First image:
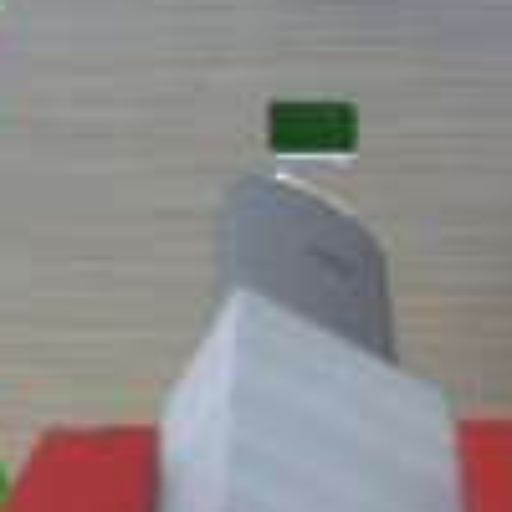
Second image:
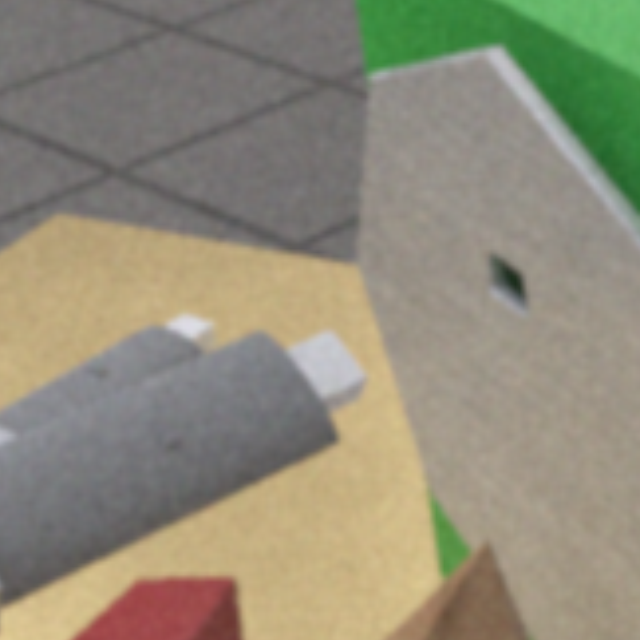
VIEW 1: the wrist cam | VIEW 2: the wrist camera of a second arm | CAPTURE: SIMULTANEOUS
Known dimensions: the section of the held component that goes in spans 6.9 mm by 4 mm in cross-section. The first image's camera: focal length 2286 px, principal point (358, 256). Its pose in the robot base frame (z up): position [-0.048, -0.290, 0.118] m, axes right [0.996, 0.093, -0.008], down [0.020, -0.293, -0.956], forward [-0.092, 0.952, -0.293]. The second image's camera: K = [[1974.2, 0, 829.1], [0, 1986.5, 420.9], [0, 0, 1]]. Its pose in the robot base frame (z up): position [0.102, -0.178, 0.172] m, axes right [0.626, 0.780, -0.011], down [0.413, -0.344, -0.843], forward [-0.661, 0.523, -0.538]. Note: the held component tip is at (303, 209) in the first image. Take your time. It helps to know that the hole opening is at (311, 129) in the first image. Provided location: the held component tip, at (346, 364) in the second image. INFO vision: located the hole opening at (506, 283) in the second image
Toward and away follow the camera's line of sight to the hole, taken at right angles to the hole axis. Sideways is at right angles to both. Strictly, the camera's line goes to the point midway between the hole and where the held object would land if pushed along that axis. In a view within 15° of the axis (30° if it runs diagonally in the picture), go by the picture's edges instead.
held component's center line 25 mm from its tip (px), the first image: (304, 308)
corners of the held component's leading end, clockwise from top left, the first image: (279, 169), (351, 209), (327, 248), (255, 208)
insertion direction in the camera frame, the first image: [0.09, -0.29, 0.95]
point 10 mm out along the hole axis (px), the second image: (426, 311)
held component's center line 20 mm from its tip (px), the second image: (177, 442)
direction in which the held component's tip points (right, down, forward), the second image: [0.70, -0.41, 0.59]
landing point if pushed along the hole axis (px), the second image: (515, 302)
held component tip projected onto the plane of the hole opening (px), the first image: (329, 148)
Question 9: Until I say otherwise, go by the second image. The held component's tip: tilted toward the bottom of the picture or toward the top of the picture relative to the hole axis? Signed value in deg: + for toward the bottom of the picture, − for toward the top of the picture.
-5
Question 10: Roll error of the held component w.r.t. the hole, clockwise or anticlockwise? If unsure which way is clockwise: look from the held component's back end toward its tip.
clockwise
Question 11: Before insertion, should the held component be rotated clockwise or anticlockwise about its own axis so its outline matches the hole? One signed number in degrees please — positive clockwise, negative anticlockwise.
-31
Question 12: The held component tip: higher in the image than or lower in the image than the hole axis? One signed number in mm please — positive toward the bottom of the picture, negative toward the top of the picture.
2.3
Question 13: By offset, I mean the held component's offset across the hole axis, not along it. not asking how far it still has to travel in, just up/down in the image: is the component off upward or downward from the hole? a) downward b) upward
a
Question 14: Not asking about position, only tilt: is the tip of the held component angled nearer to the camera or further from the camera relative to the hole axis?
further
